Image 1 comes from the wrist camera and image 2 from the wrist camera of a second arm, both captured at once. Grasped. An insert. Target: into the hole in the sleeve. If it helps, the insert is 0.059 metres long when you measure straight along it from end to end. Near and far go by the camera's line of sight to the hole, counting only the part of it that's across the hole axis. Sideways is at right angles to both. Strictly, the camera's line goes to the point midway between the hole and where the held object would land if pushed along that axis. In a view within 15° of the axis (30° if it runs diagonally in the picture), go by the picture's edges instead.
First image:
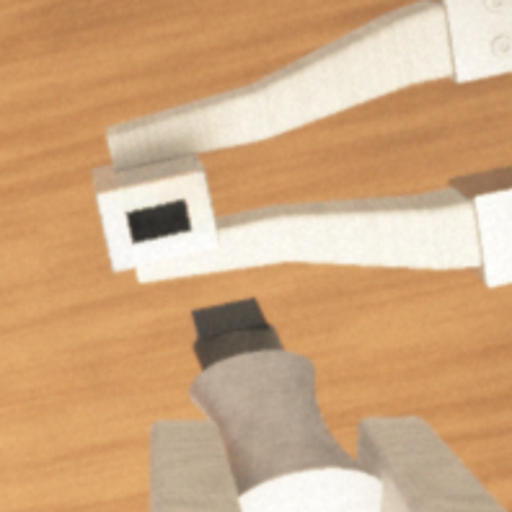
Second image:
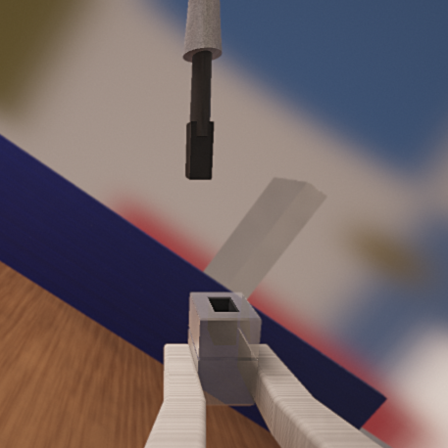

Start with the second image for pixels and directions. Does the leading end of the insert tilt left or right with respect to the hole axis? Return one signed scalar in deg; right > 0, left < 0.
0
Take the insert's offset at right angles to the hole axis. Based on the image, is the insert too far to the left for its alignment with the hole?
Yes
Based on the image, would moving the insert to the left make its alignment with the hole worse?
Yes
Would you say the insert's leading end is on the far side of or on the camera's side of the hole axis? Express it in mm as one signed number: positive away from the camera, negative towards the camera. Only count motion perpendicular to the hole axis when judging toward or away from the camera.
-7
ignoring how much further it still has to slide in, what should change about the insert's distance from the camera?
make it farther
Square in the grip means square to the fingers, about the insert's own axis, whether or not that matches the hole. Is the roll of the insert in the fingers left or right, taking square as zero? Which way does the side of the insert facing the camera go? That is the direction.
right
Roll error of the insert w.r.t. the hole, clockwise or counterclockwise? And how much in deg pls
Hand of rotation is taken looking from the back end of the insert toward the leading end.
0 deg
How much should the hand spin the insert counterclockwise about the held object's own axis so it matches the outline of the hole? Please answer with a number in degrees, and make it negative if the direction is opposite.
0
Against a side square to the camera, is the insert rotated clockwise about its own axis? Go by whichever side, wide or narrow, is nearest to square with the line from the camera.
no
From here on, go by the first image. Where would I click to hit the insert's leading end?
(225, 317)
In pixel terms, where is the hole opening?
(158, 221)
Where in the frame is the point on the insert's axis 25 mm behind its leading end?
(251, 380)
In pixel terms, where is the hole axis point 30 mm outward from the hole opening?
(175, 268)
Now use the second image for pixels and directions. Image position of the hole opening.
(222, 304)
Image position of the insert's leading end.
(197, 178)
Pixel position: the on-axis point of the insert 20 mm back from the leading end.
(201, 83)
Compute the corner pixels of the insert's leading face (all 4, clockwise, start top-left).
(185, 177), (205, 177), (211, 180), (190, 180)
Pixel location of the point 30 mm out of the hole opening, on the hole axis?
(229, 186)
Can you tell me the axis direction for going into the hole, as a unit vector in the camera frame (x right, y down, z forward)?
[0.00, 0.97, 0.26]
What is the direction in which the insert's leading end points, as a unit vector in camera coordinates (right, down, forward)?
[0.00, 0.97, 0.25]
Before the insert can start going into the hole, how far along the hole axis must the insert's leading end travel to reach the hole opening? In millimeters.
32 mm
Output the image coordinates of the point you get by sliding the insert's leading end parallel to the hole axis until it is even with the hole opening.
(193, 312)
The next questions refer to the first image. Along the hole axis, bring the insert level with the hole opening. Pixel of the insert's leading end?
(199, 260)
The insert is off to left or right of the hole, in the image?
Right
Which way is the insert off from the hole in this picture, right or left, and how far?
Right, 4 mm
